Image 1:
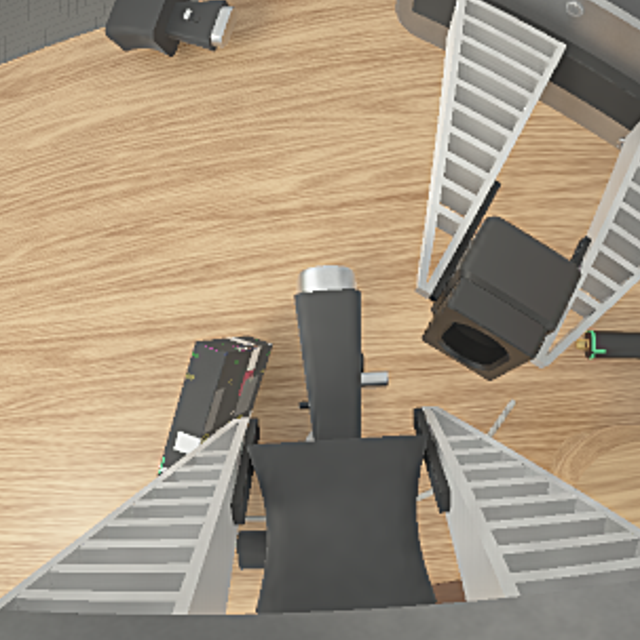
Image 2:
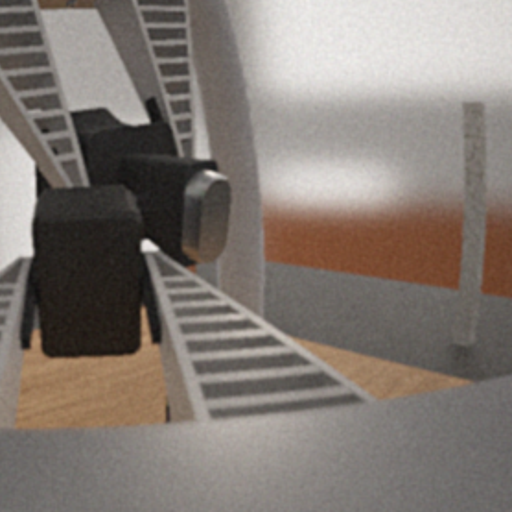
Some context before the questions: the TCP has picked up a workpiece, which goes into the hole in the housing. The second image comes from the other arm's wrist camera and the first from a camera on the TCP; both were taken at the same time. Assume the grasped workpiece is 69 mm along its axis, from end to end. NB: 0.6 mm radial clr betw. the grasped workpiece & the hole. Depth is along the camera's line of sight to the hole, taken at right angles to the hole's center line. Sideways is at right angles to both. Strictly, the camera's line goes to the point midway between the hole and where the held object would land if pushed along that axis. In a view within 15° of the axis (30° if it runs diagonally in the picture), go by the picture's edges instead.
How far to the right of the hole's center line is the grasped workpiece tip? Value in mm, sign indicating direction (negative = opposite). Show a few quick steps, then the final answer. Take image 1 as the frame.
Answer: Leading end at (326, 283), hole at (471, 348)
Gap along the axis ≈ 5.2 mm
Pushed straight in, it lands at (337, 265)
Its miss has a component of 157.6 px left
Scale that way ≈ 4.38 px/mm
Offset = 157.6 / 4.38 = 36.0 mm
=> -36.0

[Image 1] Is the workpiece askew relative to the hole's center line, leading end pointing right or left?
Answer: Left

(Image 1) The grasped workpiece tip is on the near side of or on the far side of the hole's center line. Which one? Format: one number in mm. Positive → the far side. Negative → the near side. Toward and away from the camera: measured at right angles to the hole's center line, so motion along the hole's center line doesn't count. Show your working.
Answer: Image 1: leading end at (326, 283), hole at (471, 348)
Image 2: leading end at (215, 221), hole at (87, 248)
Let g be the gap along the axis, d the offset away from image 1's camera, and s the offset to the right in image 1
s ≈ -36.0 mm
In image 1 it looks 2.7 mm out along the axis: 0.96 g + 0.28 d + 0.04 s = 2.7
In image 2 it looks 5.7 mm out along the axis: 0.42 g - 0.91 d - 0.01 s = 5.7
Solving: g = 5.3 mm, d = -3.4 mm
=> -3.4

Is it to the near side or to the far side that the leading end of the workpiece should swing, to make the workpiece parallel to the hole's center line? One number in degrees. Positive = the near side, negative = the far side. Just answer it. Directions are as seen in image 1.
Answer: 2

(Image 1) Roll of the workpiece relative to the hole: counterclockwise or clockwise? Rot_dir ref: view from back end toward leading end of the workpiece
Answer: Counterclockwise
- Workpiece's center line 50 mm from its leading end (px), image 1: (341, 507)
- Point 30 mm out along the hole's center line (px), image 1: (408, 460)
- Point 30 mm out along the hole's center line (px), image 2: (85, 209)
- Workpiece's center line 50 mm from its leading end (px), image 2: (106, 177)
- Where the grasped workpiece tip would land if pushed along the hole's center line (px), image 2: (219, 229)
